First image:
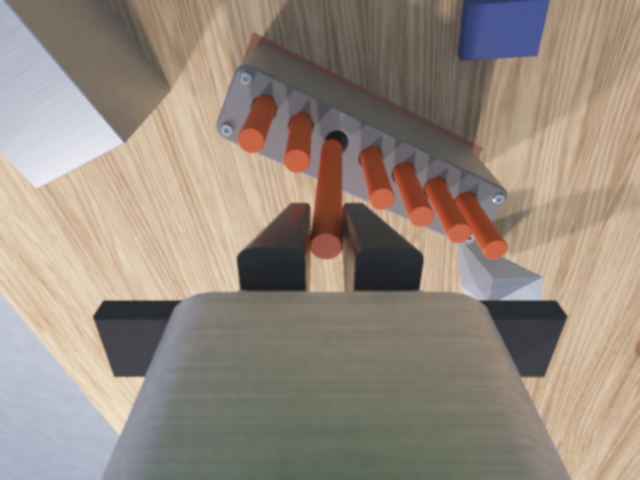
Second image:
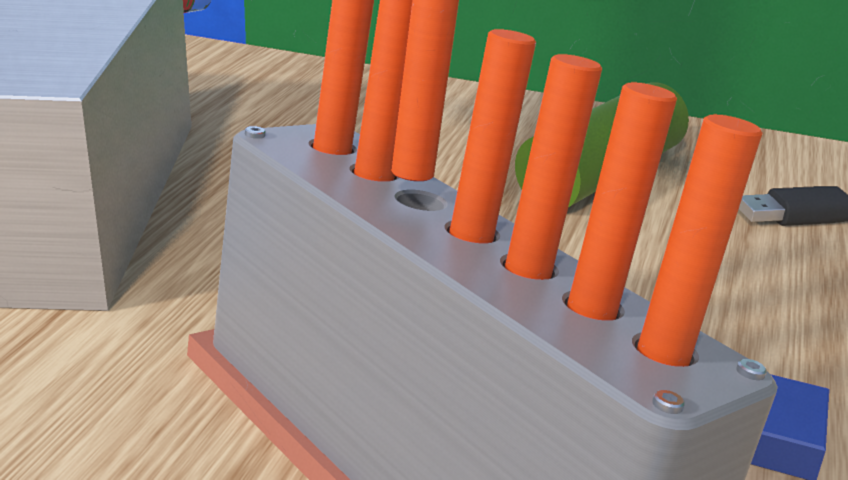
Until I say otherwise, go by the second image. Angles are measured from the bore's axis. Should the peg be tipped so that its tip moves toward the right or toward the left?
Its tip should move toward the left.
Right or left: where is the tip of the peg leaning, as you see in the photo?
right
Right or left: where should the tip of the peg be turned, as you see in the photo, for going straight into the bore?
left
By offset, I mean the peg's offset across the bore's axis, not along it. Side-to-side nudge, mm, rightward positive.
3 mm
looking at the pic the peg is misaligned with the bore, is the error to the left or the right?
to the left
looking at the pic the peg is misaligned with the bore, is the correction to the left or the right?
to the right
